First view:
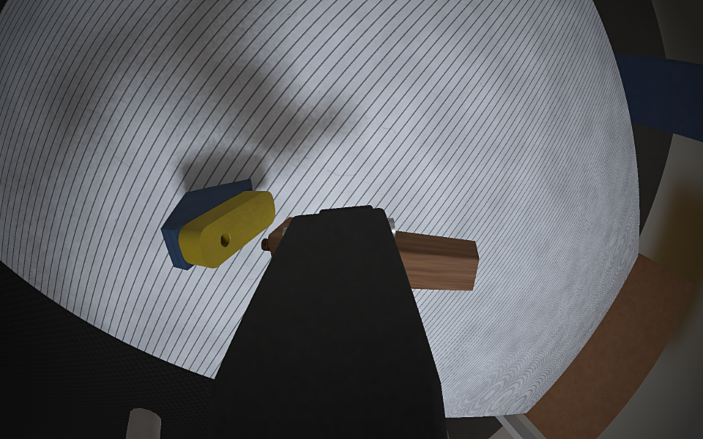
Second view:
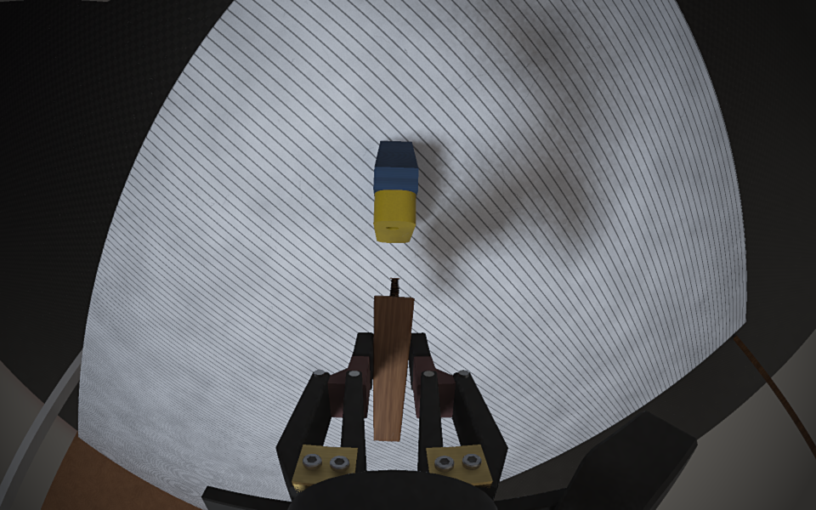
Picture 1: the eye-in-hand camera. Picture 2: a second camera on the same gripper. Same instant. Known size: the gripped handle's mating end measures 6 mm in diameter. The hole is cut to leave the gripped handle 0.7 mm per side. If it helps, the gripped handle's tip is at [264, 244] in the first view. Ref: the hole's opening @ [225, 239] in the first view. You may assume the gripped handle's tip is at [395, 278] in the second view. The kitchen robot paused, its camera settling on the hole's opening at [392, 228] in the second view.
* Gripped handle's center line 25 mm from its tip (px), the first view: [313, 250]
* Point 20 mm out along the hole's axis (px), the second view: [391, 263]
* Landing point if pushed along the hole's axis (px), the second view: [396, 227]
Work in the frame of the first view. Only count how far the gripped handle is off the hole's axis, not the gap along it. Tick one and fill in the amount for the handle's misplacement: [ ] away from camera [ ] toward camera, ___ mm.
Toward camera, 4 mm
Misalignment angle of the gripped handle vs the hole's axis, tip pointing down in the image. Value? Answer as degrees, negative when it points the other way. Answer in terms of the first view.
-0.6
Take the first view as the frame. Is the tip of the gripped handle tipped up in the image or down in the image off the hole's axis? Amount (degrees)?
0.6° up
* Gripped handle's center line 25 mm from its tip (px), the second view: [392, 323]
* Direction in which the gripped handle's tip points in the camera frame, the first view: [-0.96, -0.07, 0.27]
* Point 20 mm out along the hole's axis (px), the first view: [255, 243]
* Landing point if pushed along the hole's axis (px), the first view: [220, 239]
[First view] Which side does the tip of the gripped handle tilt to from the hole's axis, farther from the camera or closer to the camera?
Closer
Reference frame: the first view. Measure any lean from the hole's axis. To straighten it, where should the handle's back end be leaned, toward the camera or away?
It should be leaned toward the camera.
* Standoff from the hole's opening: 28 mm
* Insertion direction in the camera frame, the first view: [-0.95, -0.06, 0.32]
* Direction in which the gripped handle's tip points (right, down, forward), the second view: [0.06, -1.00, 0.08]
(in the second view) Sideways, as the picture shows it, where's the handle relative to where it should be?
Too far right
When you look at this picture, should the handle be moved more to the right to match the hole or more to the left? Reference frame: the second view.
left
